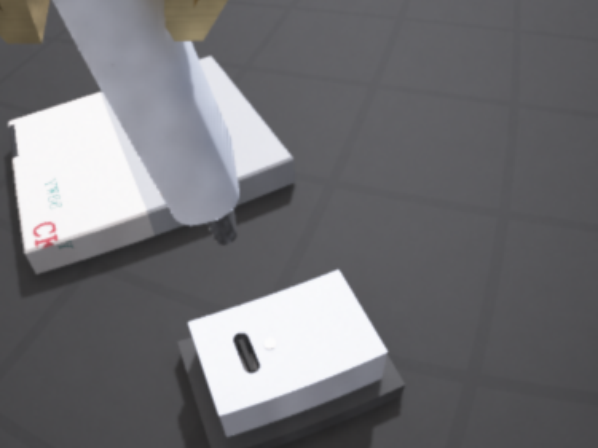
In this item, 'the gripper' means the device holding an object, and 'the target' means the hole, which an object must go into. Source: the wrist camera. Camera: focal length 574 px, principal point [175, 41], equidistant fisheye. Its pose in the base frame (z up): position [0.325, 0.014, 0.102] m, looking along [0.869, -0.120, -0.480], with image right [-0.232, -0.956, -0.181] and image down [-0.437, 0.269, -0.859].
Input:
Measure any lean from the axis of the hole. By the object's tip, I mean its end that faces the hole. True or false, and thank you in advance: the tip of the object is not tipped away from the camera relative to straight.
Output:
False

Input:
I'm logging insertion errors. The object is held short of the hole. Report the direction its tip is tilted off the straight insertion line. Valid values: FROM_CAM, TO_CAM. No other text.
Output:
FROM_CAM

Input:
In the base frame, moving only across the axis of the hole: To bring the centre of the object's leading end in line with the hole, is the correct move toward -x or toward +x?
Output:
+x

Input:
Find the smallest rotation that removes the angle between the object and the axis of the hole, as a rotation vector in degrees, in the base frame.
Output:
[10, 0, 0]

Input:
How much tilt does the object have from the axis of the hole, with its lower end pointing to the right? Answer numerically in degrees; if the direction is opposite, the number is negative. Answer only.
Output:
10

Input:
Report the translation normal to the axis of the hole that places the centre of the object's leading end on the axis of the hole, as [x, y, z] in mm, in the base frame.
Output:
[4.9, -0.2, 0.0]

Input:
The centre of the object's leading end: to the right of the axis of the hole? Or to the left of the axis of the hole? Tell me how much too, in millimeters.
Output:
0.6 mm right

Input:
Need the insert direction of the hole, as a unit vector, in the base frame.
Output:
[0.00, 0.00, -1.00]

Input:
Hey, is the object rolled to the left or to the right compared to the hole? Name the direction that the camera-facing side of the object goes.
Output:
left

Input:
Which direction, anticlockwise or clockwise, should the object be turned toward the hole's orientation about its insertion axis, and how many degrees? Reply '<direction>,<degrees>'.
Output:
anticlockwise,13

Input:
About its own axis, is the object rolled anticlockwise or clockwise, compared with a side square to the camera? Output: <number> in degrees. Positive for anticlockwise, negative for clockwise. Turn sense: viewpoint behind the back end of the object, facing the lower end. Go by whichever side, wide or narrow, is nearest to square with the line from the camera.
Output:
-15

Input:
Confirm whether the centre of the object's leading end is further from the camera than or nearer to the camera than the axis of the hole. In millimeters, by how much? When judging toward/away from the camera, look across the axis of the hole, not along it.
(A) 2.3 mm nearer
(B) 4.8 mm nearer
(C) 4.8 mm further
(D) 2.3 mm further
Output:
B

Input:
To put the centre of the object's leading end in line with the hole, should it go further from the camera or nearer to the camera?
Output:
further
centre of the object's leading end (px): [224, 217]
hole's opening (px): [246, 352]
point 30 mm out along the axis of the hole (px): [224, 241]
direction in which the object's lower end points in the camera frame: [0.35, 0.79, 0.50]
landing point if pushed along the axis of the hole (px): [254, 376]
